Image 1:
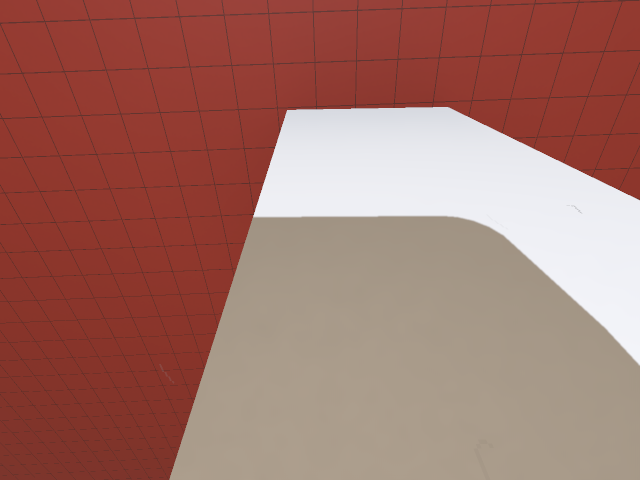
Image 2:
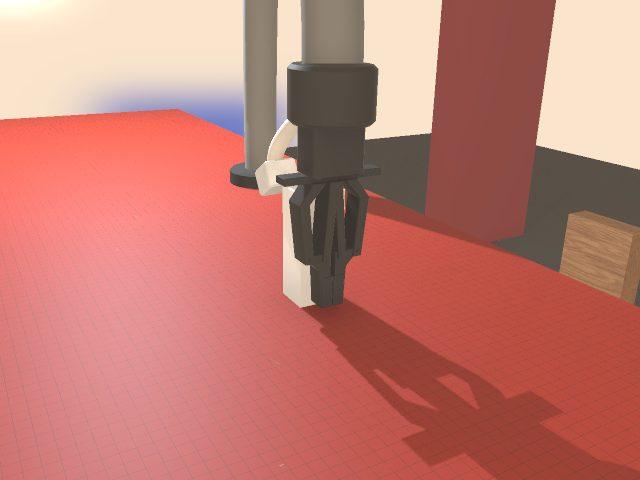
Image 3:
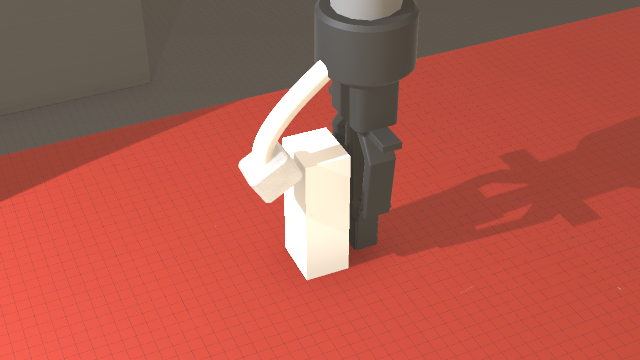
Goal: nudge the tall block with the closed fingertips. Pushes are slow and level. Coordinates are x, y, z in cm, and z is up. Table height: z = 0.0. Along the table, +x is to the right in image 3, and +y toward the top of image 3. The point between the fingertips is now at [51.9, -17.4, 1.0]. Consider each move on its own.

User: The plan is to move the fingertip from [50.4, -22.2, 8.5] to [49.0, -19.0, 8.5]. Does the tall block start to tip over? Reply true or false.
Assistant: true

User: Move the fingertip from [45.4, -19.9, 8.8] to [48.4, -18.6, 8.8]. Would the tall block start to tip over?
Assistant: Yes
